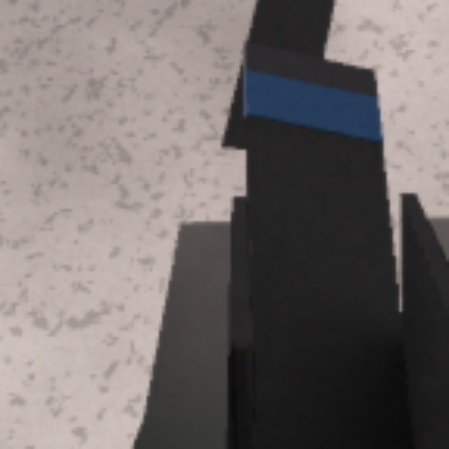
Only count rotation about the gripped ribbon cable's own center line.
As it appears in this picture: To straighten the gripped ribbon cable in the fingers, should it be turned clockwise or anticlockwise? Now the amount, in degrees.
anticlockwise, 18°

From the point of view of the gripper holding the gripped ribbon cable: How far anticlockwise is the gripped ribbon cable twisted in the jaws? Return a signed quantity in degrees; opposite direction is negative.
-18

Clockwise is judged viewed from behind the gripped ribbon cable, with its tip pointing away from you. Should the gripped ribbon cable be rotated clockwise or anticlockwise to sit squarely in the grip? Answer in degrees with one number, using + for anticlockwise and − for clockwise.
18

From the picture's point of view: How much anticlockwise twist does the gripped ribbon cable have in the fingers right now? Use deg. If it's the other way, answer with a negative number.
-18
